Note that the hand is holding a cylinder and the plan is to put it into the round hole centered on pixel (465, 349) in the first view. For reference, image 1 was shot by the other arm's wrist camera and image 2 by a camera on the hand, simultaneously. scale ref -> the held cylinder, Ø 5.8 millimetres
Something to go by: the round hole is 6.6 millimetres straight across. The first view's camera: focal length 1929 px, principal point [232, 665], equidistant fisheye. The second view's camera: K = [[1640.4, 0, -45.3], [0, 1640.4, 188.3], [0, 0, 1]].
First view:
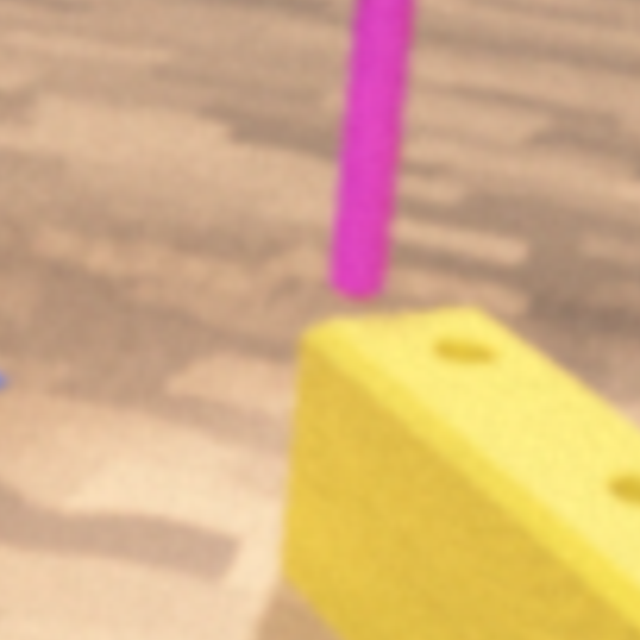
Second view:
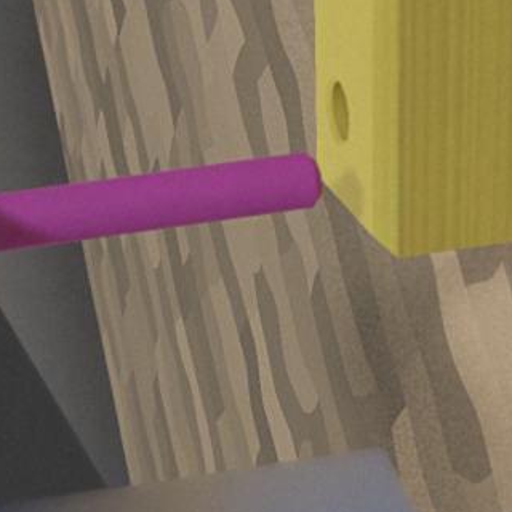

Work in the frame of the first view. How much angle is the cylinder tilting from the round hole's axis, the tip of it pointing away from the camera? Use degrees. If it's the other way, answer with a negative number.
0
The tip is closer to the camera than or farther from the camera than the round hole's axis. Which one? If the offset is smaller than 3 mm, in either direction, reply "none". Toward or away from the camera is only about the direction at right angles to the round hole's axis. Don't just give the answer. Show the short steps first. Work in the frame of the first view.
The first view: tip at [356, 292], round hole at [465, 349]
The second view: tip at [316, 178], round hole at [337, 111]
Let g be the gap along the axis, d the offset away from the first view's camera, and s the offset to the right in the first view
s ≈ -11.5 mm
In the first view it looks 4.2 mm out along the axis: 0.93 g + 0.37 d + 0.01 s = 4.2
In the second view it looks 6.5 mm across the axis (down is positive): 0.61 d - 0.79 s = 6.5
Solving: g = 6.3 mm, d = -4.2 mm
Final answer: Closer
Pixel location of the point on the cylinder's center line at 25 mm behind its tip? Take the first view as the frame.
[381, 47]
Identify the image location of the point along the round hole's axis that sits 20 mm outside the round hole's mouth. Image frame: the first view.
[489, 163]
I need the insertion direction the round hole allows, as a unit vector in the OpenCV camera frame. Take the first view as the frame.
[-0.07, 0.85, 0.53]
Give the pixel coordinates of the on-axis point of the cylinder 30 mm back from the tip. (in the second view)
[24, 219]
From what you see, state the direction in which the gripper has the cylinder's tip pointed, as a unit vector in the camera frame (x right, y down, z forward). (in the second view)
[0.99, -0.14, 0.08]
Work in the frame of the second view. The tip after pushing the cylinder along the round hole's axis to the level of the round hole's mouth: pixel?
[377, 170]
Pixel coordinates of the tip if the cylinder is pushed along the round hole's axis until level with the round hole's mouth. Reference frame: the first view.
[349, 352]
